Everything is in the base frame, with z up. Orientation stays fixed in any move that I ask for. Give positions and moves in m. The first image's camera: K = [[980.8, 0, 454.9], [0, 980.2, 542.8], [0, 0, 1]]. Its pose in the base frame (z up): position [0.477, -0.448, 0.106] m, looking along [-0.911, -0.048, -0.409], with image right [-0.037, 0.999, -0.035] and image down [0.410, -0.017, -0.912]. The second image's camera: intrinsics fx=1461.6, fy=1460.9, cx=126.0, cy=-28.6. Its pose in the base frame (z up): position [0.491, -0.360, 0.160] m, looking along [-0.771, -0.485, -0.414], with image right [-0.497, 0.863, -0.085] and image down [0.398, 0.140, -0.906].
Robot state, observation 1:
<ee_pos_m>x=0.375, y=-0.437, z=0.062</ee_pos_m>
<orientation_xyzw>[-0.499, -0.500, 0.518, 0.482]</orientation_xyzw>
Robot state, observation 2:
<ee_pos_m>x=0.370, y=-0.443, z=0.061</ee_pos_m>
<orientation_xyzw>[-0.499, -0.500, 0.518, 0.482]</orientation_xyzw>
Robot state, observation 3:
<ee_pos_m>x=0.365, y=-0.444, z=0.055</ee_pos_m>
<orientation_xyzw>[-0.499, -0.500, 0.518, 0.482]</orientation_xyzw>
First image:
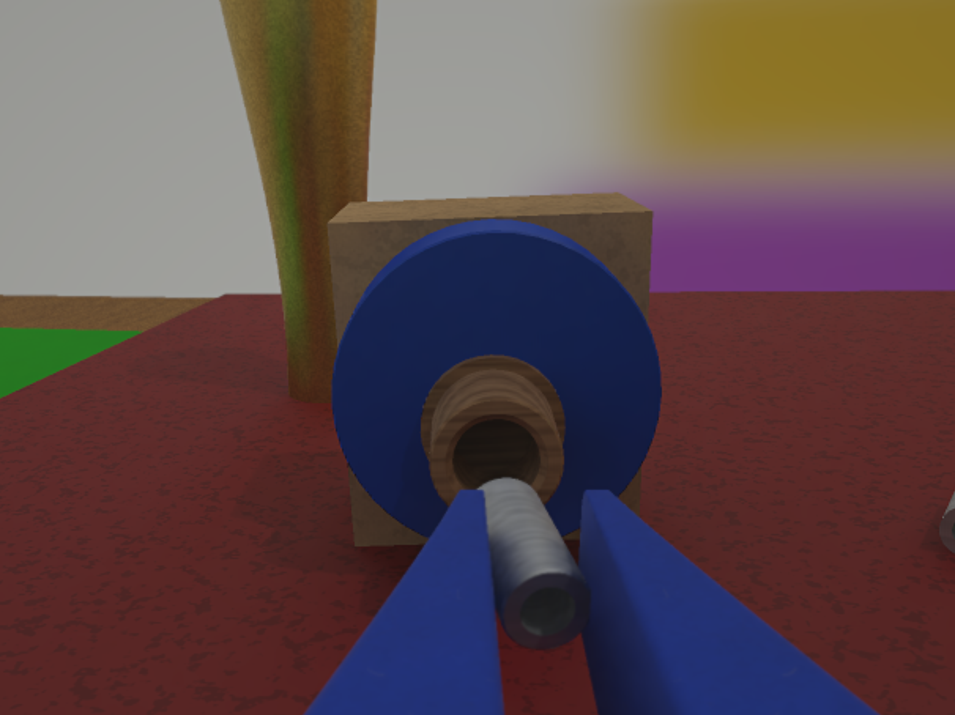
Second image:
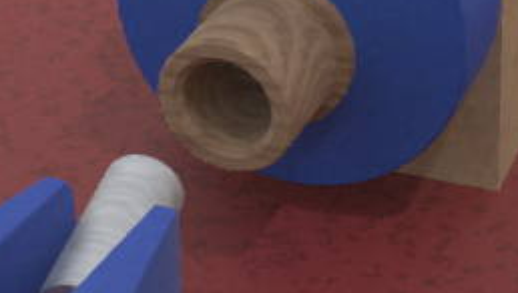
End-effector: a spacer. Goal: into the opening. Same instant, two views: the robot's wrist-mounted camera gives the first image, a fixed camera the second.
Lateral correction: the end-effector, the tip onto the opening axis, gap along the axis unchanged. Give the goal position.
x=0.365, y=-0.444, z=0.054
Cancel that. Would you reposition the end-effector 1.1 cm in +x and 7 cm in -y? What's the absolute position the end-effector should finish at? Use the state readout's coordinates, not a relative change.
x=0.376, y=-0.514, z=0.055
